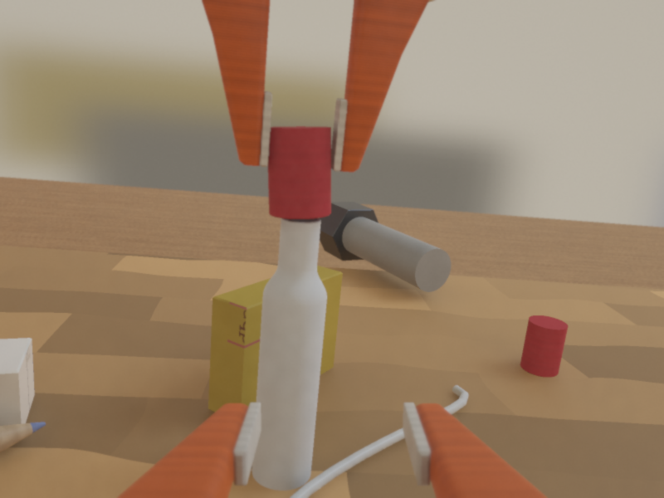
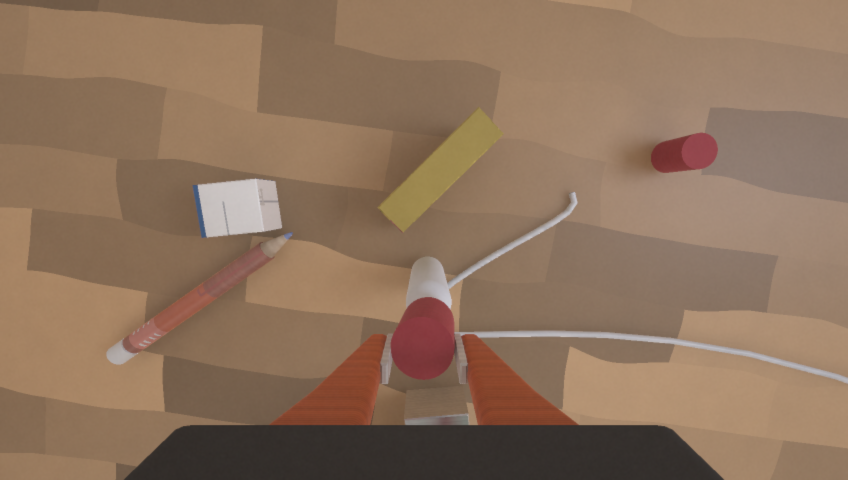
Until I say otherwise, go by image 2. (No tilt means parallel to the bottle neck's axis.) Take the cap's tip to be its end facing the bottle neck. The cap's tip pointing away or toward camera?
away
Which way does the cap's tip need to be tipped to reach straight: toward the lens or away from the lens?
Toward the lens, by 3°.
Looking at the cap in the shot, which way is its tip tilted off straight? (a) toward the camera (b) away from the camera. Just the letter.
b
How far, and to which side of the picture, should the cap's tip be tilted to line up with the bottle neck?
5° to the left
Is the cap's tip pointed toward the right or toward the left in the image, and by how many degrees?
Toward the right, 5°
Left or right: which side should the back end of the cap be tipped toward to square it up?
Right
